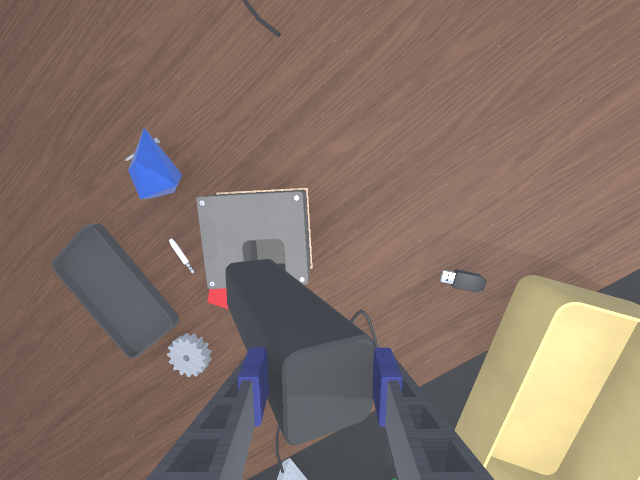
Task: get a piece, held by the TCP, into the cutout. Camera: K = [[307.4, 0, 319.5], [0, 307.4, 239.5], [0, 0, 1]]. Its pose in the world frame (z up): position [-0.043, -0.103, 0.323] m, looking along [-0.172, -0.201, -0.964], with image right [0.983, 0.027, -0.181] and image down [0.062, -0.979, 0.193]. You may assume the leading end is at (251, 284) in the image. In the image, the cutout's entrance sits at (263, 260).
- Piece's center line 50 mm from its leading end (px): (270, 308)
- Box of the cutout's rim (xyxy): [241, 239, 285, 281]
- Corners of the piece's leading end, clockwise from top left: (226, 264), (273, 259), (274, 302), (229, 310)
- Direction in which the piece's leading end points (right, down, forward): [-0.42, -0.16, 0.89]
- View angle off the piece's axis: 21.4°
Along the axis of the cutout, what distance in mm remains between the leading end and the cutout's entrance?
Can't tell exactly at this size: roughly 41 to 70 mm. A closer look would help.
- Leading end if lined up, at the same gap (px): (250, 277)
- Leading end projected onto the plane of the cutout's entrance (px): (264, 265)
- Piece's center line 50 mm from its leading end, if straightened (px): (232, 312)
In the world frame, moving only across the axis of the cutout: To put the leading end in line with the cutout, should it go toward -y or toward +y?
+y
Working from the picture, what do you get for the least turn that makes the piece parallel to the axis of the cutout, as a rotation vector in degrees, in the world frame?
[1, -25, 0]
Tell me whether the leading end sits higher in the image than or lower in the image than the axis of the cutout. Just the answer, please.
Lower
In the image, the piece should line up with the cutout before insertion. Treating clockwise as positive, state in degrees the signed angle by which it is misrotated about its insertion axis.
+3.0°
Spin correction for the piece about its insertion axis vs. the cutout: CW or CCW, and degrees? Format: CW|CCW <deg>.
CCW 3.0
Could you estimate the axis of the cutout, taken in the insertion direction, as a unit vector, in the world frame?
[-0.17, -0.01, -0.99]
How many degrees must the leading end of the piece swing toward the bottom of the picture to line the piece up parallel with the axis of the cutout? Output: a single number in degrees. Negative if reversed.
-0.5
